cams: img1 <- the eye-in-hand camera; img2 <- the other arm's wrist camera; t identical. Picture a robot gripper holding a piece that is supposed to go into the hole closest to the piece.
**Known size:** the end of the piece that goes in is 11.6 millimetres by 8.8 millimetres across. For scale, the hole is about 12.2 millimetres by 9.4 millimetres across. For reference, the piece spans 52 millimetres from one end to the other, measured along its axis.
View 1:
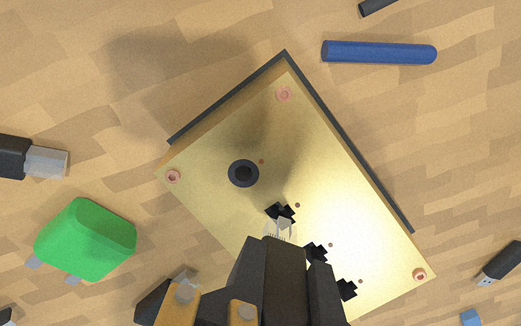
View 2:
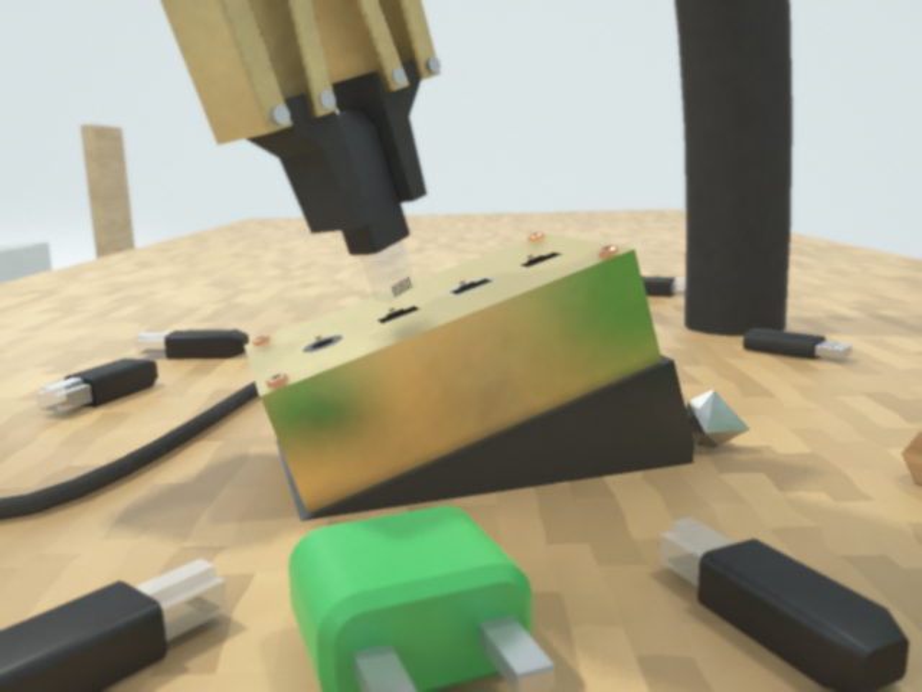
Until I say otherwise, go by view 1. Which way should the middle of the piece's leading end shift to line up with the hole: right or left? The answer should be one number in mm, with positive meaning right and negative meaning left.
0.5
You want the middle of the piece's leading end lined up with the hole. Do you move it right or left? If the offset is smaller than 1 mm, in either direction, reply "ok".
ok
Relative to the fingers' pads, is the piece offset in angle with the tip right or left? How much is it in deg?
0°
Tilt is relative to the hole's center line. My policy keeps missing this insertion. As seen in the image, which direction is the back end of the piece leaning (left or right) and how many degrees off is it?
Left, 2 degrees
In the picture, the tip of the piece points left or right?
right
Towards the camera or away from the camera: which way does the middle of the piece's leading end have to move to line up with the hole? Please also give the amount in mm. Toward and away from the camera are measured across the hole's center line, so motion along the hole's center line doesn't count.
1.6 mm towards
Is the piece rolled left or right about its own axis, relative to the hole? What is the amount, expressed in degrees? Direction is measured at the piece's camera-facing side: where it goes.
31° left
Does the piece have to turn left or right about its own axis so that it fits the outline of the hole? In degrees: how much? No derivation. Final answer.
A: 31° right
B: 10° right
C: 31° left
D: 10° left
A
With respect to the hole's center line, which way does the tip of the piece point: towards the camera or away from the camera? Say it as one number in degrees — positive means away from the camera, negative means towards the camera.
-2
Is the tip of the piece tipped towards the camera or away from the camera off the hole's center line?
Towards
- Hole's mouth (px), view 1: [280, 216]
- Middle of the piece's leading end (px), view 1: [279, 228]
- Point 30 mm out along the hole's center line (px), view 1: [282, 264]
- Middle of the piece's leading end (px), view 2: [396, 294]
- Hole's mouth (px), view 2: [398, 314]
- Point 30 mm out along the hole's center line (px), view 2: [364, 216]
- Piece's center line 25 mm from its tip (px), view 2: [369, 211]
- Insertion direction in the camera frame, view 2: [0.30, 0.91, 0.30]
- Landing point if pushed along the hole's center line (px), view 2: [402, 314]
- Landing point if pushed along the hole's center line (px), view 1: [279, 219]
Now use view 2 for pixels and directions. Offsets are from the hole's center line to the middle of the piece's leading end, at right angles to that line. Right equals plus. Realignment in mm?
-1.3 mm
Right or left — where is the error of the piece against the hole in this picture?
Right
